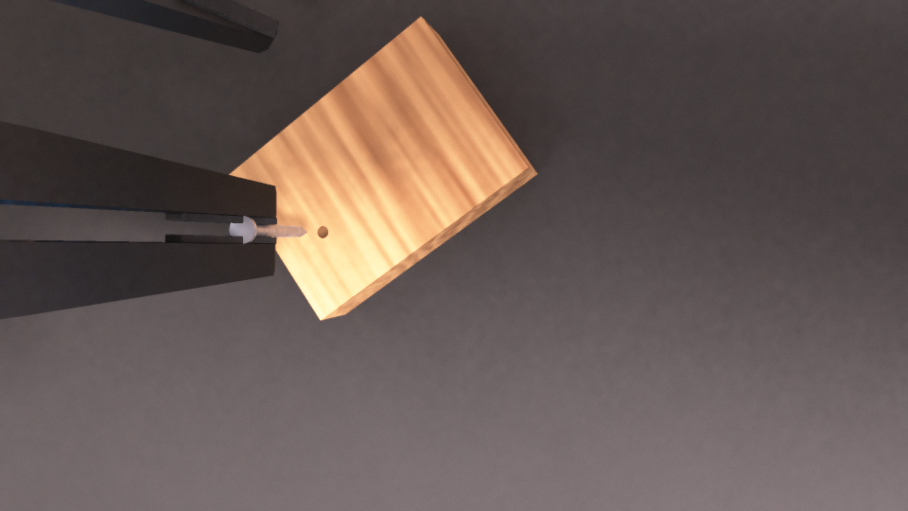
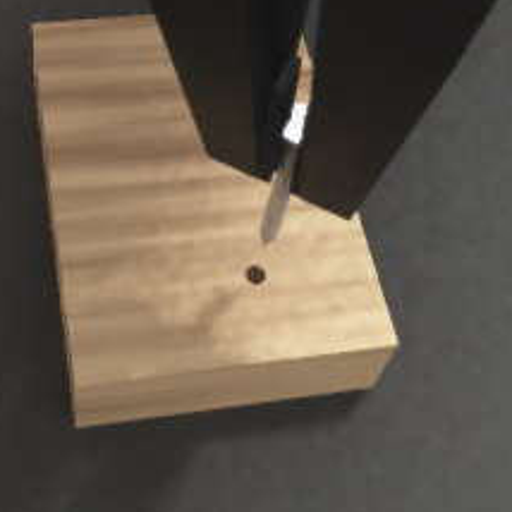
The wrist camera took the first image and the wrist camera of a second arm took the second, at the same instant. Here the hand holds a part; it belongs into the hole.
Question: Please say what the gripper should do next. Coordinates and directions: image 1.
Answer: It's lined up and straight, so guide it straight in.
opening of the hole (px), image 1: (322, 232)
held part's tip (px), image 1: (306, 232)
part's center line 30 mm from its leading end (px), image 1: (243, 229)
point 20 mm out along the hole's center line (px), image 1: (286, 230)
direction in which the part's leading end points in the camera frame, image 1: [0.25, -0.02, 0.97]
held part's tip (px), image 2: (264, 245)
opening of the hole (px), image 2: (255, 274)
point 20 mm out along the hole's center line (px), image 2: (275, 207)
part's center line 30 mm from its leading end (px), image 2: (301, 125)
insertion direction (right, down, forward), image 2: [-0.08, 0.57, 0.82]
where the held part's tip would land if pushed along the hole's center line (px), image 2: (255, 275)
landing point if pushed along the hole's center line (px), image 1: (322, 232)

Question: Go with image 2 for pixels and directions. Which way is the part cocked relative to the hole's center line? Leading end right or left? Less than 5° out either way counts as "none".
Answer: none

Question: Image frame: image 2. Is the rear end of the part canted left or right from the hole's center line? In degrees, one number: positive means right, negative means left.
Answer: 0
